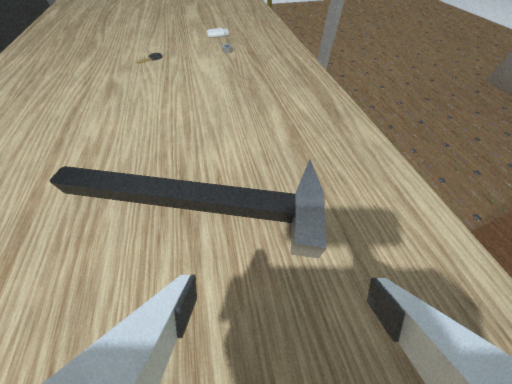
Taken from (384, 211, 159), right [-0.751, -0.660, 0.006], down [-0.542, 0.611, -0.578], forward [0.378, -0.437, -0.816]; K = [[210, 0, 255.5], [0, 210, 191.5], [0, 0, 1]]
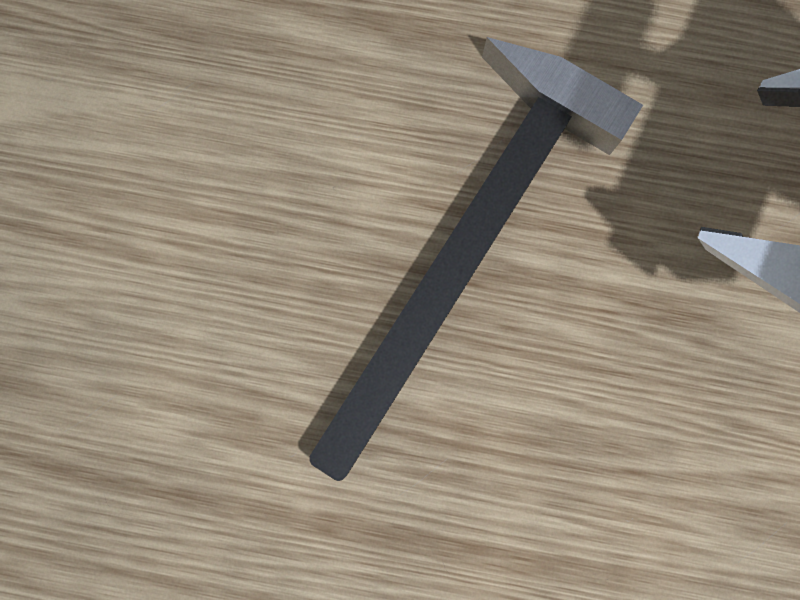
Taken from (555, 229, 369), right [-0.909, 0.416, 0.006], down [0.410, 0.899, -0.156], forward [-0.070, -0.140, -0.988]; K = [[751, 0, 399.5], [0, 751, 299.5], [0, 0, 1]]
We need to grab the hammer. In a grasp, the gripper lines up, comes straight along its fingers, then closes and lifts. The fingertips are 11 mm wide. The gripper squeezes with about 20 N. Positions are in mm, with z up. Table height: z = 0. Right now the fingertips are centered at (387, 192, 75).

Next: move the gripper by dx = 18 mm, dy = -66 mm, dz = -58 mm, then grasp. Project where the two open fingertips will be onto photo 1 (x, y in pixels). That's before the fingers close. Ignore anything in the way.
(266, 215) and (349, 217)

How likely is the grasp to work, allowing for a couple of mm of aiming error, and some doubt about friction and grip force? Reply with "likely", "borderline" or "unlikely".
likely

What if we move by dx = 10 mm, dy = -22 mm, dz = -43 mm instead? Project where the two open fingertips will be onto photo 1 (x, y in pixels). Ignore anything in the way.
(230, 259) and (336, 261)

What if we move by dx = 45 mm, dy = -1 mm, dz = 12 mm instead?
(119, 200) and (275, 202)
